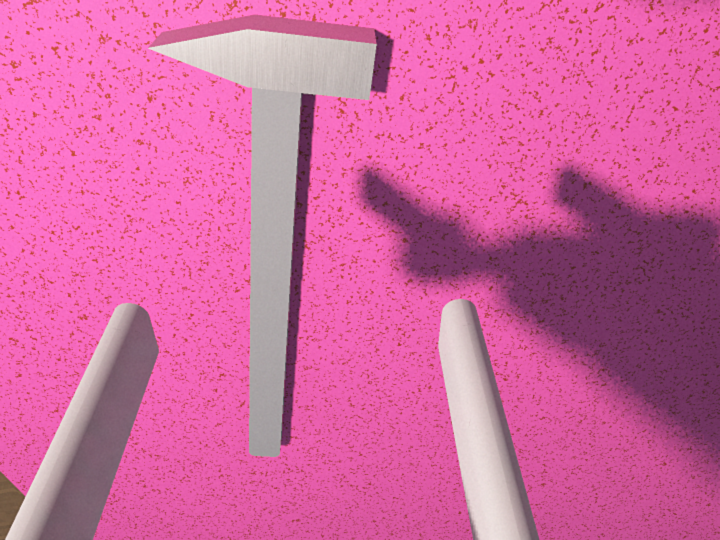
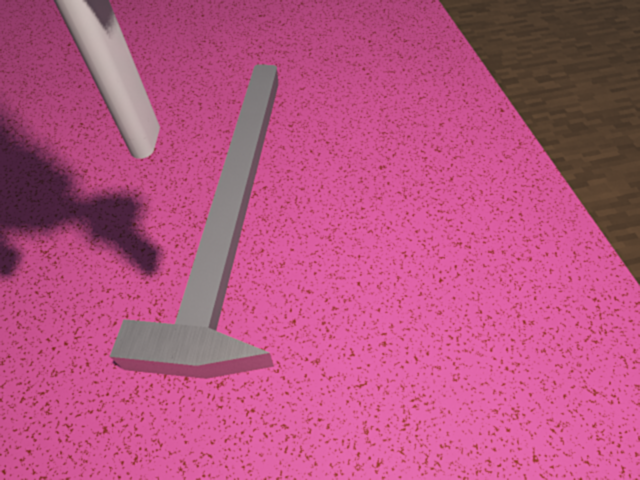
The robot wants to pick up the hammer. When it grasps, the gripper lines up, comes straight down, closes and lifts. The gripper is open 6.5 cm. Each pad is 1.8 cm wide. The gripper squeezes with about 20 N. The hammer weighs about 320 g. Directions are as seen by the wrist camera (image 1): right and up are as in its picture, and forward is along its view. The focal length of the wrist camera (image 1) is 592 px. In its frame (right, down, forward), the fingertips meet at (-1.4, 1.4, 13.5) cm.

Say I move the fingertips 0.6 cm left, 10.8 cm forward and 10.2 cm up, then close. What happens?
A finger hits the hammer on the way in.

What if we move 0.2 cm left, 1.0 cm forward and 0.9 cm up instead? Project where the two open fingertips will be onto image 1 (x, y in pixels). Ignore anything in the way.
(158, 288) and (424, 285)

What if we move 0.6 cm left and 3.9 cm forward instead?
(180, 317) and (401, 314)

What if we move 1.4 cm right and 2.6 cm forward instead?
(238, 321) and (477, 318)
